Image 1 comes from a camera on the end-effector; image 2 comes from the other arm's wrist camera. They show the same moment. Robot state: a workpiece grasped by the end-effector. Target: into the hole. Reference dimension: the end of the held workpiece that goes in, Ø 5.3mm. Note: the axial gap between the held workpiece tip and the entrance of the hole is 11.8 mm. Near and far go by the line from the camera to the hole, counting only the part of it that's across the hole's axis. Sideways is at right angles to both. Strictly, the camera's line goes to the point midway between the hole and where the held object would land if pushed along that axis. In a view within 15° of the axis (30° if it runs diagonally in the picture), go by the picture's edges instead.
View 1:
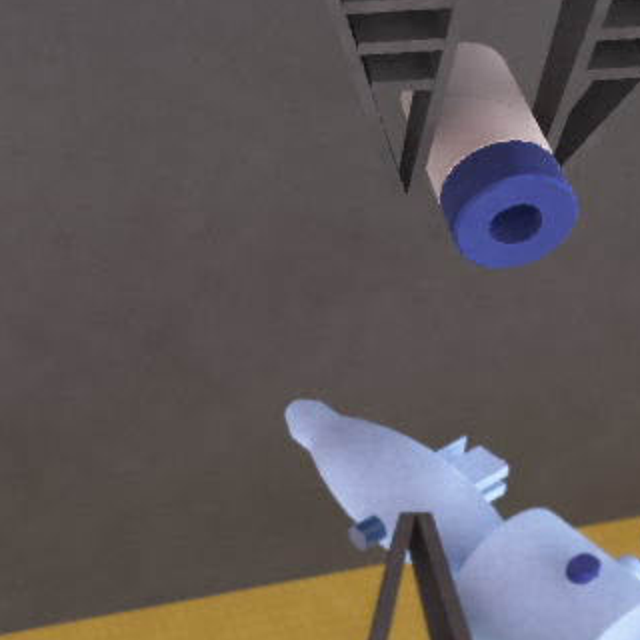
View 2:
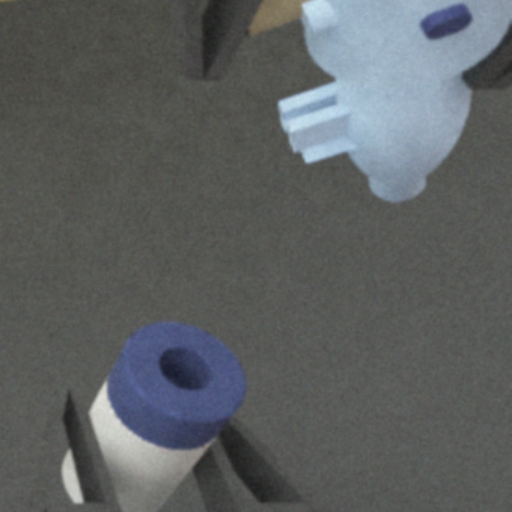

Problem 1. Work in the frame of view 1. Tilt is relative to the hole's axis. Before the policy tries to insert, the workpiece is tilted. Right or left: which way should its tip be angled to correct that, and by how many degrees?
Right, 32 degrees
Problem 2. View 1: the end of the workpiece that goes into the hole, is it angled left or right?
left
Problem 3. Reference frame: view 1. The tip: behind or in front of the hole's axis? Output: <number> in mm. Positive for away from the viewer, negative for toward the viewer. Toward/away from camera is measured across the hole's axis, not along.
7.2
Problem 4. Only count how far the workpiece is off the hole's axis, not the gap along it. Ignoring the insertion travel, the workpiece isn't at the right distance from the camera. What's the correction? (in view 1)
Bring it closer to the camera.
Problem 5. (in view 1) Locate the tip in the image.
[294, 410]
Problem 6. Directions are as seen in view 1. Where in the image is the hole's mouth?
[515, 225]
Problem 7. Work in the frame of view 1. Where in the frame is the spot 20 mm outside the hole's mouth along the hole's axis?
[571, 349]
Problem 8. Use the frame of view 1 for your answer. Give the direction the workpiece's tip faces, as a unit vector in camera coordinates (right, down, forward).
[-0.50, -0.46, 0.74]
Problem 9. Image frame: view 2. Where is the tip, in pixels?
[396, 191]
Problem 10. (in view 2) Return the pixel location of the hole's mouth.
[185, 368]
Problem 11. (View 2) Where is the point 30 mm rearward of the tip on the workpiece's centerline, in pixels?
[402, 27]
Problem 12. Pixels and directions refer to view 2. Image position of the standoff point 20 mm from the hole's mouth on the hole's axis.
[259, 253]
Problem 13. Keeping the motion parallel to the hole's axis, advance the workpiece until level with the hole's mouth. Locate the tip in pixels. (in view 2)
[346, 257]
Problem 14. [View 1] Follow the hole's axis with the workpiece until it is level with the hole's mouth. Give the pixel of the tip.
[281, 339]
